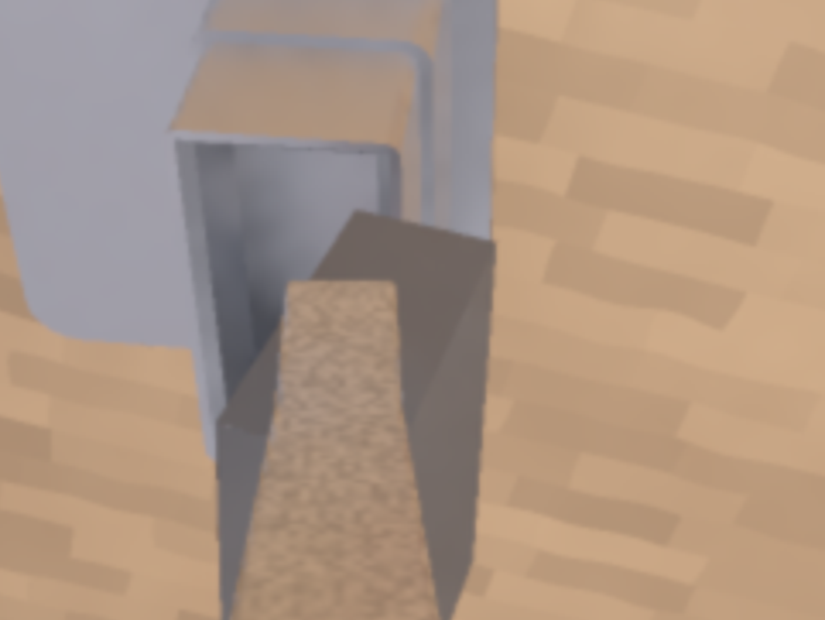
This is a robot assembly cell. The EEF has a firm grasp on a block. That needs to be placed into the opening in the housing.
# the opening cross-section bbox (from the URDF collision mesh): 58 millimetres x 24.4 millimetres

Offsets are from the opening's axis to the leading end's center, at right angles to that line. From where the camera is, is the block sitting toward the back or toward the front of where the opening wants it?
front

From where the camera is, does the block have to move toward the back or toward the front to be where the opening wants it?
back

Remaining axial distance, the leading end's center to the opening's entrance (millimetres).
14.9 mm

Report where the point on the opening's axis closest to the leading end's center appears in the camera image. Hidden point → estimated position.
(272, 402)

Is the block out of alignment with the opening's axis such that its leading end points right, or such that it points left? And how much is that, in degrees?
13° right

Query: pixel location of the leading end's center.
(417, 391)

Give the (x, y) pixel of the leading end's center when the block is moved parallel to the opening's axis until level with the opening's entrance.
(429, 305)

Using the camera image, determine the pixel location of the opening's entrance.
(294, 317)

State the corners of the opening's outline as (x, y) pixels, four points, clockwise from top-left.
(190, 152), (374, 164), (384, 461), (227, 447)

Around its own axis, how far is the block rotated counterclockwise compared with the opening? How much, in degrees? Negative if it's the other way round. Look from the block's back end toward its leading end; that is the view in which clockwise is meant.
-1

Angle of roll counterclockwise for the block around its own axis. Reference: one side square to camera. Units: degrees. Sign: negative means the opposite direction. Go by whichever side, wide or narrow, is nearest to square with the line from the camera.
17

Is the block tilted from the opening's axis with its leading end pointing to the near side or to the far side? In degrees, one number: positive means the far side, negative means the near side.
6

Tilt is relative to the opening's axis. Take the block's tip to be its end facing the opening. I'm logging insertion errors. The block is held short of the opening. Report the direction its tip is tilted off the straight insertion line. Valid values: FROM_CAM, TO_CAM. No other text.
FROM_CAM
